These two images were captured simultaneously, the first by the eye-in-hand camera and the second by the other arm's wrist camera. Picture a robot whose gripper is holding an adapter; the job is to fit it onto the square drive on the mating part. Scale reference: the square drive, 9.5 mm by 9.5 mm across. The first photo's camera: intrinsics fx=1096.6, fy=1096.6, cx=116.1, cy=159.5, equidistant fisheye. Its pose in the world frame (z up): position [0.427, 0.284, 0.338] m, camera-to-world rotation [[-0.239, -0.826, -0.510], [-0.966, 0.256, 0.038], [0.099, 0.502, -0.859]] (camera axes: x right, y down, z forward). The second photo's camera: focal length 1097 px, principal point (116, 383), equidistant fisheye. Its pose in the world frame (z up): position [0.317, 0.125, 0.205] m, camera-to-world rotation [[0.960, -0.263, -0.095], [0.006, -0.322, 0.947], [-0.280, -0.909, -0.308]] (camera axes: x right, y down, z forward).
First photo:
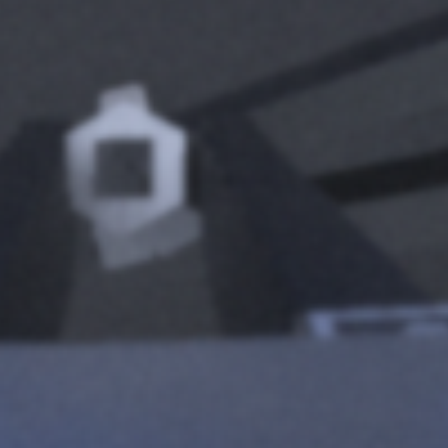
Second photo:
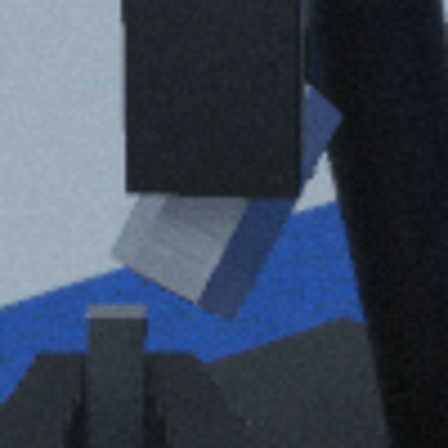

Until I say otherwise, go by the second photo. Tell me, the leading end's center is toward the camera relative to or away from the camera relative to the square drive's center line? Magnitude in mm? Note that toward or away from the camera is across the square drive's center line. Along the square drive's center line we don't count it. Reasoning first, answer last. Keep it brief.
The second photo: leading end at (170, 288), square drive at (116, 310)
The first photo: leading end at (165, 199), square drive at (122, 241)
Let g be the gap along the axis, d the offset away from the second photo's camera, and s the offset to the right in the second photo
s ≈ 8.3 mm
In the second photo it looks 3.4 mm out along the axis: 0.98 g + 0.22 d - 0.01 s = 3.4
In the first photo it looks 7.8 mm across the axis (right is positive): -0.97 d - 0.25 s = 7.8
Solving: g = 5.8 mm, d = -10.2 mm
Answer: 10.2 mm toward
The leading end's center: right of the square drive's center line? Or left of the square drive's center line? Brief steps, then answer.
Leading end at (170, 288), square drive at (116, 310)
Gap along the axis ≈ 5.8 mm
Pushed straight on, it lands at (170, 325)
Its miss has a component of 53.5 px right
Scale that way ≈ 6.43 px/mm
Offset = 53.5 / 6.43 = 8.3 mm
Answer: right
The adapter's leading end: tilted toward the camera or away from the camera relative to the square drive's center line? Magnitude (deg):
7° toward
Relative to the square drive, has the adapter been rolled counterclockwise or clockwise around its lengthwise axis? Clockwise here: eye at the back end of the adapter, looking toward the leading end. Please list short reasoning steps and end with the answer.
Across its leading end, its midline runs from (111, 257) to (229, 320)
Matched to the square drive, that would run from (110, 257) to (229, 318)
So it's rolled about 13° clockwise
Answer: clockwise
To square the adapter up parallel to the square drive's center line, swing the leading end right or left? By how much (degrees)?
27° right
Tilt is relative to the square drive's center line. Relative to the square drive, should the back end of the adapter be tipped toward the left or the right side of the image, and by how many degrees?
Toward the left side, 27 degrees
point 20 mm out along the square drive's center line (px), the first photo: (121, 279)
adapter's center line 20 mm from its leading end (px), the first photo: (143, 183)
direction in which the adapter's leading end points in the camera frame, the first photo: [0.23, 0.17, 0.96]
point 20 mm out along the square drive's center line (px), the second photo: (116, 186)
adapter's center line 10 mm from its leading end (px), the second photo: (201, 229)
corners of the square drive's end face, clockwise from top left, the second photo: (87, 304), (145, 304), (147, 317), (86, 317)
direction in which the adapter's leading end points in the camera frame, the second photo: [-0.46, 0.87, 0.15]
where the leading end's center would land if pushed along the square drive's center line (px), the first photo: (164, 190)
